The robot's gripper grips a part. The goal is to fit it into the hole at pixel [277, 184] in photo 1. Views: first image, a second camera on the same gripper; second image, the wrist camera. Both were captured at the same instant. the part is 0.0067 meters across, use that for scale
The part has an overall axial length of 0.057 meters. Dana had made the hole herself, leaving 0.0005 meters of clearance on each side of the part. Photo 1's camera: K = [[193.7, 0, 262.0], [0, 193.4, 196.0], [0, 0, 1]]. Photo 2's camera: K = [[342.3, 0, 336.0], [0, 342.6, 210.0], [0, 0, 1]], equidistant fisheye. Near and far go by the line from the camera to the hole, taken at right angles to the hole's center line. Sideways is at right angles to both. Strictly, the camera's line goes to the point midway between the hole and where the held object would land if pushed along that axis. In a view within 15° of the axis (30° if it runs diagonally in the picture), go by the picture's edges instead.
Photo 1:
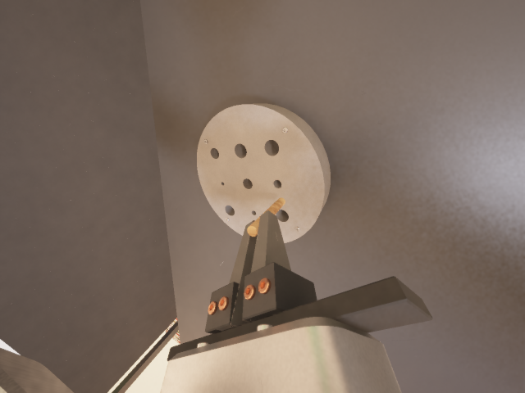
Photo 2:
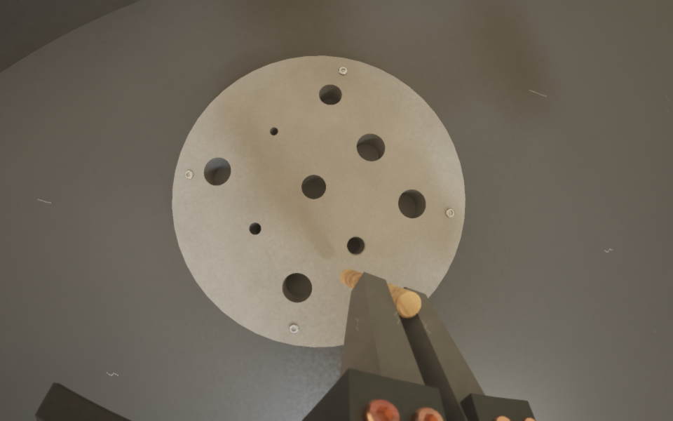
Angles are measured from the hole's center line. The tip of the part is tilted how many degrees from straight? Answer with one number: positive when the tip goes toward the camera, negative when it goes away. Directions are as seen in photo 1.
-11°
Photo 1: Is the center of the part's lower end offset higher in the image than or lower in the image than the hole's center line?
lower
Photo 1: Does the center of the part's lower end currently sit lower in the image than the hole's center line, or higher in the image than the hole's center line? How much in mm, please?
lower, 13.1 mm
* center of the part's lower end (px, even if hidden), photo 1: (281, 201)
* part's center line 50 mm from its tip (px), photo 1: (257, 226)
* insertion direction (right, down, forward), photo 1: [0.48, -0.40, 0.78]
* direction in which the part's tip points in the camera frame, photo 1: [0.38, -0.28, 0.88]
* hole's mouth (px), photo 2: (355, 245)
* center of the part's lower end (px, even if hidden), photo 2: (347, 276)
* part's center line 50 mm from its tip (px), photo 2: (398, 299)
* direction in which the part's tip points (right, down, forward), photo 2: [-0.23, 0.06, 0.97]
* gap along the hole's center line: 10.9 mm
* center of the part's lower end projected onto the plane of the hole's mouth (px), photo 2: (345, 274)
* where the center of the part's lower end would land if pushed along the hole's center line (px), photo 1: (286, 196)
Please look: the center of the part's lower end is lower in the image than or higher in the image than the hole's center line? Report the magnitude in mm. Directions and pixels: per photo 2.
lower, 12.3 mm
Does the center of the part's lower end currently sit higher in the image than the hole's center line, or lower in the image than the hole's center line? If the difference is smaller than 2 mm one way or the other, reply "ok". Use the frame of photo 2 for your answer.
lower
